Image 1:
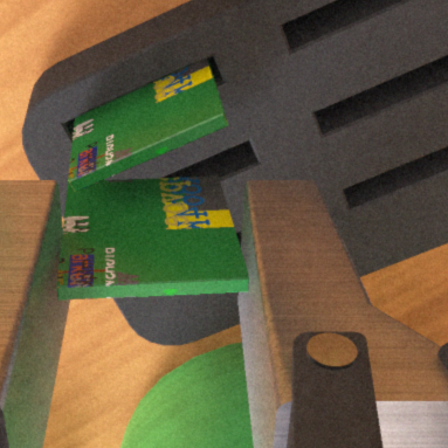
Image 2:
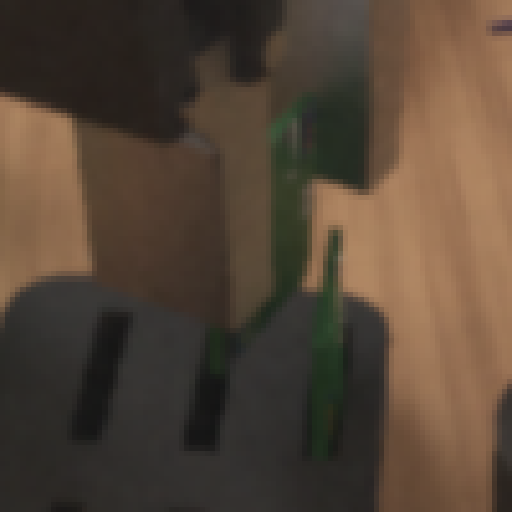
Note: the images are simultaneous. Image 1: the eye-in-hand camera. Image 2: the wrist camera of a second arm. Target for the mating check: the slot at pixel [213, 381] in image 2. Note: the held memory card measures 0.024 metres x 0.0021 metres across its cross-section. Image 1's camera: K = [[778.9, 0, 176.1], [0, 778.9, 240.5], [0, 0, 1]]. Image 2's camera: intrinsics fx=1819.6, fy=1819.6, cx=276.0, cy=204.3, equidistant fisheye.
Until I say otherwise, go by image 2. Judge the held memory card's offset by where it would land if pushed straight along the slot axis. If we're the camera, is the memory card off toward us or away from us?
away from us

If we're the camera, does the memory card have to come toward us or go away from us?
toward us

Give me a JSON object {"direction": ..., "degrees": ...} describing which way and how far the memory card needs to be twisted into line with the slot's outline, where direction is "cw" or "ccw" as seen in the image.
{"direction": "ccw", "degrees": 24}

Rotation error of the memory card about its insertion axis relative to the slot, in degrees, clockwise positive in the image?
+24

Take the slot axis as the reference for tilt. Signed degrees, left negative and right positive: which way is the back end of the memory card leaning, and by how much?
+2°

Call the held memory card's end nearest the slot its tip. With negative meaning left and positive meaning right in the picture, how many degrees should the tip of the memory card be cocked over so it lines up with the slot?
2°

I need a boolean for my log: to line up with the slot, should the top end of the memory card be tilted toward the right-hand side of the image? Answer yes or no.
no

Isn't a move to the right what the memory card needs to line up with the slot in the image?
No

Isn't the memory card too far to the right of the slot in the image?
Yes

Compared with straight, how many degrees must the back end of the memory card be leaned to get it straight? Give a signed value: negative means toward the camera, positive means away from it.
+2°
